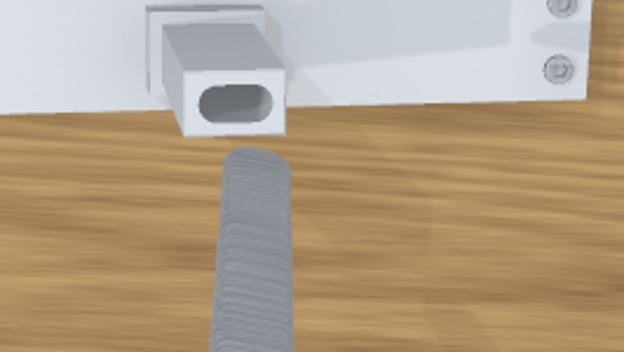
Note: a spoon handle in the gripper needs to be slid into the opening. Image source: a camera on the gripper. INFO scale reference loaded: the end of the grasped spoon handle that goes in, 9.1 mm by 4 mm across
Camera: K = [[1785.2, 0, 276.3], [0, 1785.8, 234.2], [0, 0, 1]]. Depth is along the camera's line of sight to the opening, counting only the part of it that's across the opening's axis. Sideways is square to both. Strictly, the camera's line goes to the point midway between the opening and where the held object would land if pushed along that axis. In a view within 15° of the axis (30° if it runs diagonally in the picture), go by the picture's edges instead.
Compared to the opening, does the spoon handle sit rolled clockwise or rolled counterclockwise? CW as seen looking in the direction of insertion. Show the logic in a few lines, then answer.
Across its leading end, its midline runs from (237, 152) to (276, 160)
Matched to the opening, that would run from (237, 156) to (277, 157)
So it's rolled about 12° clockwise
Answer: clockwise
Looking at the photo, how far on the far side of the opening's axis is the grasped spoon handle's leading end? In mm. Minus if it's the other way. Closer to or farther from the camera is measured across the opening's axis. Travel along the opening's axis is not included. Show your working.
Leading end at (257, 156), opening at (235, 103)
Gap along the axis ≈ 11.0 mm
Pushed straight in, it lands at (246, 137)
Its miss has a component of 34.2 px to the far side
Scale that way ≈ 6.77 px/mm
Offset = 34.2 / 6.77 = 5.1 mm
Answer: 5.1
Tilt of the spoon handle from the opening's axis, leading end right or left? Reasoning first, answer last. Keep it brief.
Leading end at (257, 156)
50 mm back along its center line: (252, 312)
If it were straight, that would be at (320, 271)
The difference has a component of 78.8 px left
At about 9.0 px/mm, that's 78.8 / 9.0 = 8.8 mm
Its tail end leans asin(8.8 / 50) = 10° that way, so its leading end points right
Answer: right
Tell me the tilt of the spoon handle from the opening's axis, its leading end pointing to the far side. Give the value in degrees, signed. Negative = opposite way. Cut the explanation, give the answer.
-1
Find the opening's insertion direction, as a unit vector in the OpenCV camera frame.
[-0.15, -0.30, 0.94]
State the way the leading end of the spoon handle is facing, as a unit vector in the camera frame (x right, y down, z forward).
[0.00, -0.39, 0.92]
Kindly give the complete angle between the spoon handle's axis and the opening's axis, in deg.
10°
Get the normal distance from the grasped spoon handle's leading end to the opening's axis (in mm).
5.1 mm
